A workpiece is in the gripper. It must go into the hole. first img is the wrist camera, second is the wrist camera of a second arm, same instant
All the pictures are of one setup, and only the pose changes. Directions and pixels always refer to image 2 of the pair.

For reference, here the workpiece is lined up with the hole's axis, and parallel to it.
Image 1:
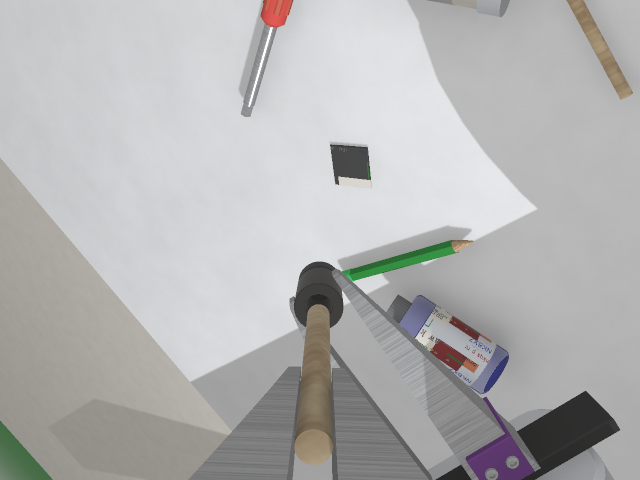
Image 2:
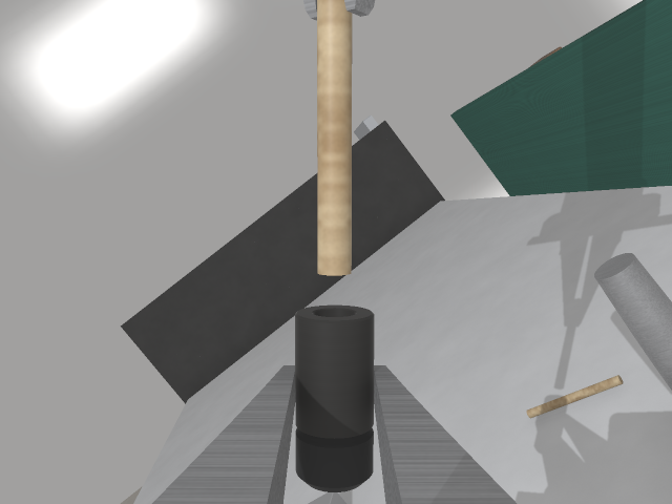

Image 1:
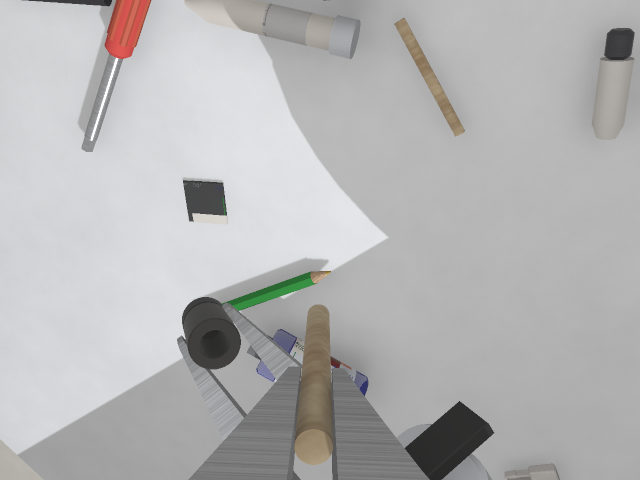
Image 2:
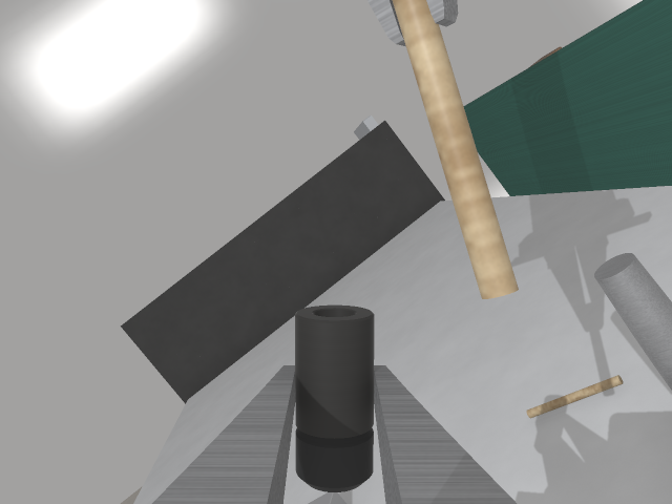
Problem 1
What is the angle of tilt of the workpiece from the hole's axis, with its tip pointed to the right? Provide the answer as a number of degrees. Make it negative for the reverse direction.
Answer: +17

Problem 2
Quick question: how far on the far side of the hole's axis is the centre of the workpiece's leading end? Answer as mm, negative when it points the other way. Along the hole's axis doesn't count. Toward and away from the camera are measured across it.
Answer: -6.2

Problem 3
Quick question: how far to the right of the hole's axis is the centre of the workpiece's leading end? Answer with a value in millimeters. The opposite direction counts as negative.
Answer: +29.3

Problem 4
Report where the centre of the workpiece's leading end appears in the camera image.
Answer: x=500, y=293

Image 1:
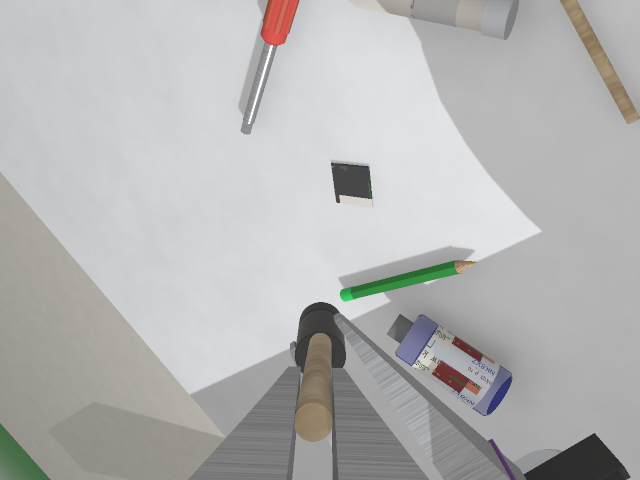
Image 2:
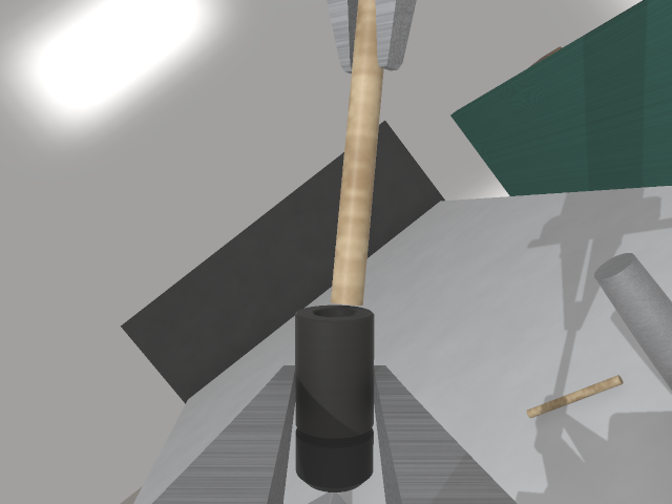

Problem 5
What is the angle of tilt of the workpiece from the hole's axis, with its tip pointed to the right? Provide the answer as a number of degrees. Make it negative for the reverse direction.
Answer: -5

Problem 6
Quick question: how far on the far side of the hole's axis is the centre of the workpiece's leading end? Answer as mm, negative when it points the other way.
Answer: +3.5

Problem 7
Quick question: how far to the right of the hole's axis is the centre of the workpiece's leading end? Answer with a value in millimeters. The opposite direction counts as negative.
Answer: +2.3

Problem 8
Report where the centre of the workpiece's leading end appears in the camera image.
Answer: x=346, y=304

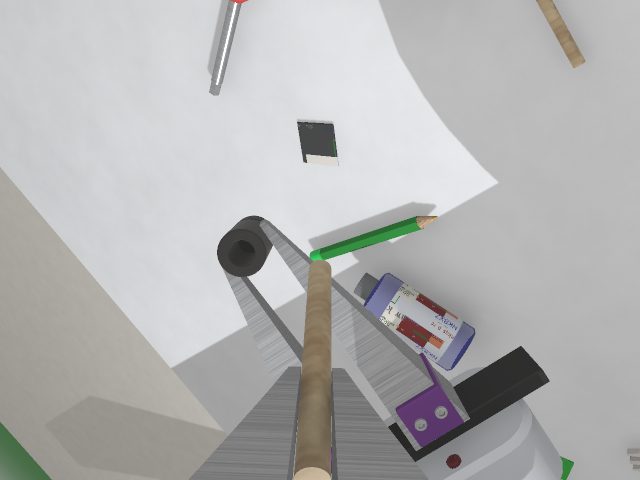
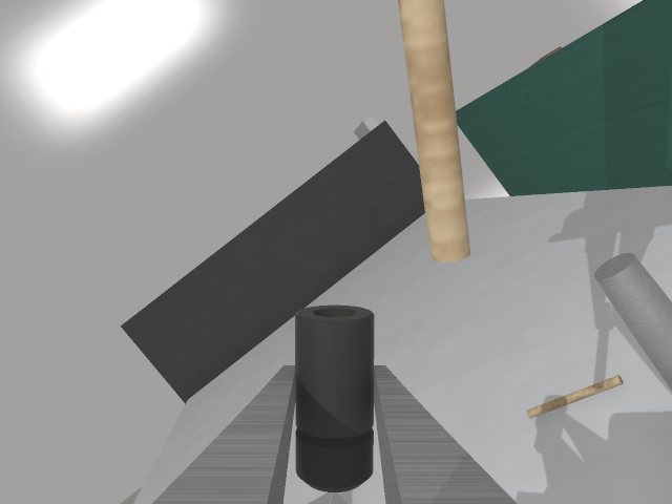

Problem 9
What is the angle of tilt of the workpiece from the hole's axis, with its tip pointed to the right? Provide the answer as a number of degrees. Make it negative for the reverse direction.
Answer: +9

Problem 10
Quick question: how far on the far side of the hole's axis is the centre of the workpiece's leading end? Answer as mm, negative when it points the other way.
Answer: -13.2

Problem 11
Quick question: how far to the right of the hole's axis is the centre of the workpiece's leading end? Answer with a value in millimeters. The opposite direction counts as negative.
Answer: +20.0

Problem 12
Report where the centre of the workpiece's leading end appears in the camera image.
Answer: x=450, y=254

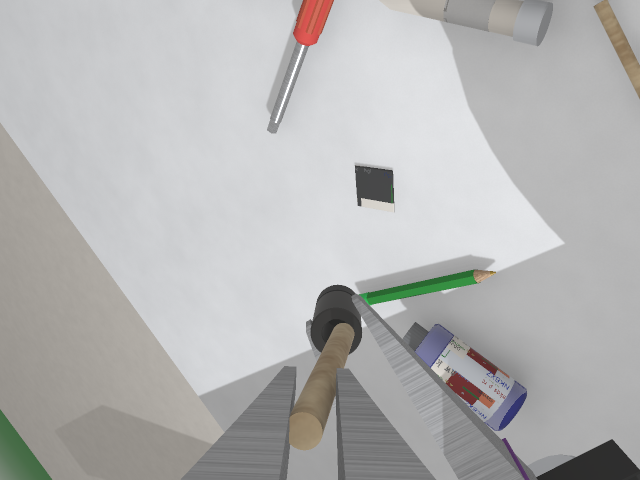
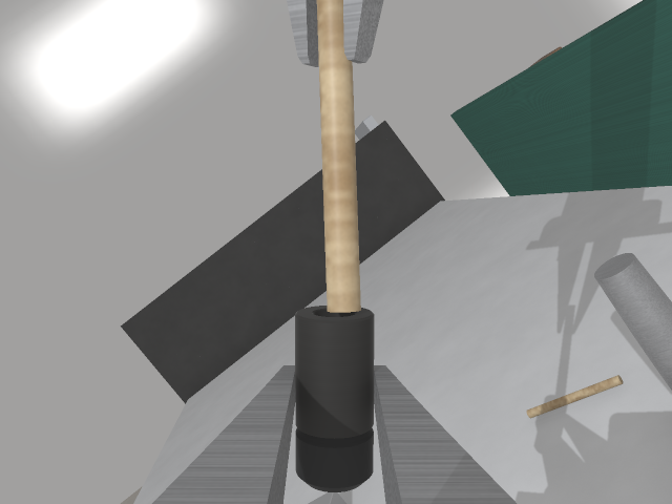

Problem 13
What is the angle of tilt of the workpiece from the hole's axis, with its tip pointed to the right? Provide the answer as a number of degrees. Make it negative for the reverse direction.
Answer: +2

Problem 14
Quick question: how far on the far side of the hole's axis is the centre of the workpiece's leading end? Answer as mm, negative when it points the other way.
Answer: -1.0

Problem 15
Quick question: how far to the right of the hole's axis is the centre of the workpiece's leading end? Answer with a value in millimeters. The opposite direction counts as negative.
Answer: +1.8

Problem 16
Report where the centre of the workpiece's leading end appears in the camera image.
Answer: x=344, y=310

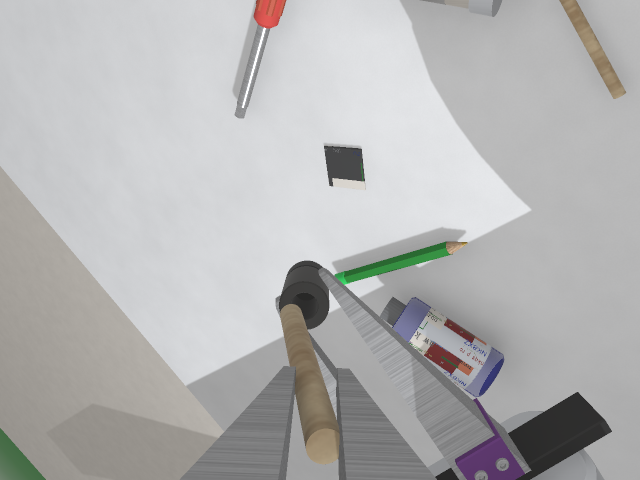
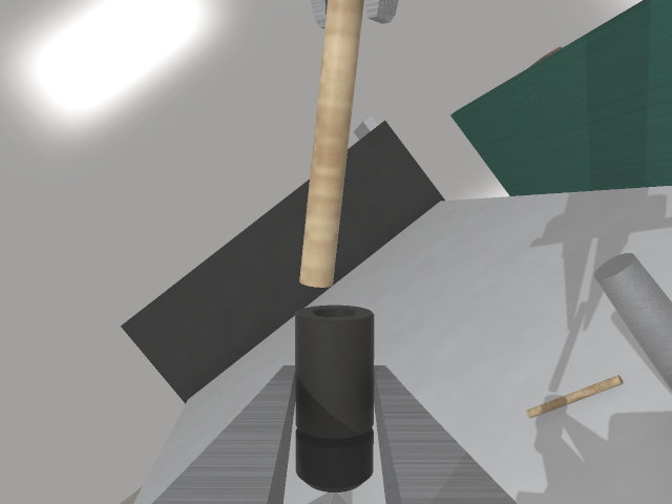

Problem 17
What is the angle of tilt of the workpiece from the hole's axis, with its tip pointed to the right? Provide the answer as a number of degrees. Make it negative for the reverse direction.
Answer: -6

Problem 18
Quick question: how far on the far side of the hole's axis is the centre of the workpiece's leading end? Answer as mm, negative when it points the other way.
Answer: +1.2

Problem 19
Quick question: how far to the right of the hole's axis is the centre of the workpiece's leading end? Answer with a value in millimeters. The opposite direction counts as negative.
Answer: -3.5

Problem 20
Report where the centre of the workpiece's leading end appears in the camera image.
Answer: x=316, y=283
